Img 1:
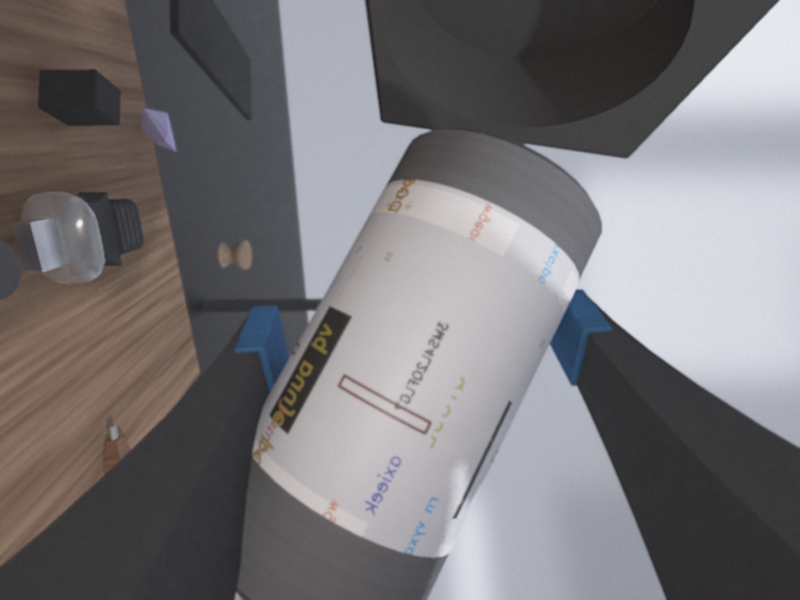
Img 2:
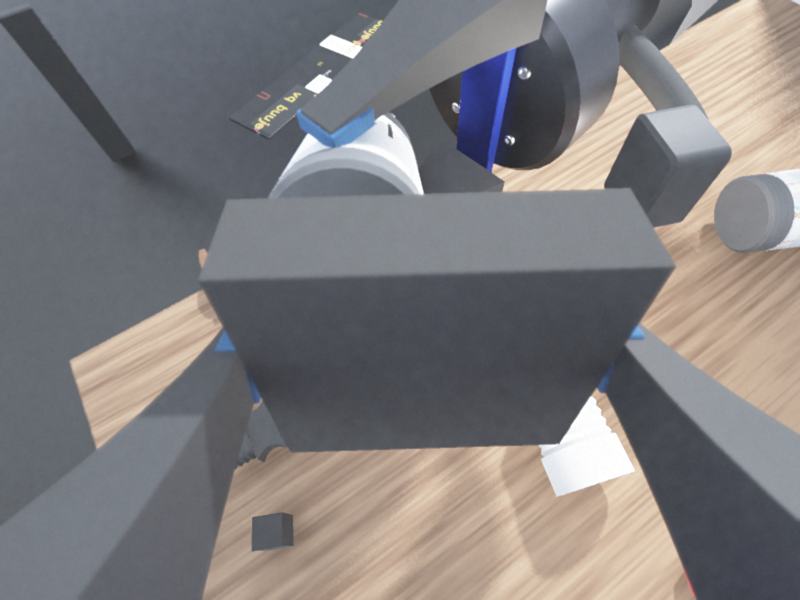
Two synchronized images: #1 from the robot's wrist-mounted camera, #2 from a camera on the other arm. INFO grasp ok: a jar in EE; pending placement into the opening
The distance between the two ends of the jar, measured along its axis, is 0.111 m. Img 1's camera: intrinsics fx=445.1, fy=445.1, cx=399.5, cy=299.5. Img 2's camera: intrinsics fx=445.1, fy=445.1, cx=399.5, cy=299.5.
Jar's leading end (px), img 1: (500, 192)
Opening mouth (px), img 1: (524, 45)
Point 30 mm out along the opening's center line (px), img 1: (505, 174)
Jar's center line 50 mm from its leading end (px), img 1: (409, 370)
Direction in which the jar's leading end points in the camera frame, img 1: [0.47, -0.88, 0.13]
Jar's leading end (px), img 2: (345, 248)
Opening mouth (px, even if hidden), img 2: (421, 314)
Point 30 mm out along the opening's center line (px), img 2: (416, 238)
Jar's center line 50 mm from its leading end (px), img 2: (354, 192)
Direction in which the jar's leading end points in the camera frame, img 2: [0.03, 0.54, -0.84]
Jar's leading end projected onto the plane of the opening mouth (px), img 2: (340, 311)
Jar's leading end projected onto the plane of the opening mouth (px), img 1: (513, 107)

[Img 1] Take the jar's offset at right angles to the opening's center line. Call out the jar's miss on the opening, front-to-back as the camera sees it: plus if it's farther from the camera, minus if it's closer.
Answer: +21.6 mm

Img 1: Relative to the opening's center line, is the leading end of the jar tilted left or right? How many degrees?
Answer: Right, 18°

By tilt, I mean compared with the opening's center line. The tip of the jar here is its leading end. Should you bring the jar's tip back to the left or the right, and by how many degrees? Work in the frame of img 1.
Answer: The left, 18°
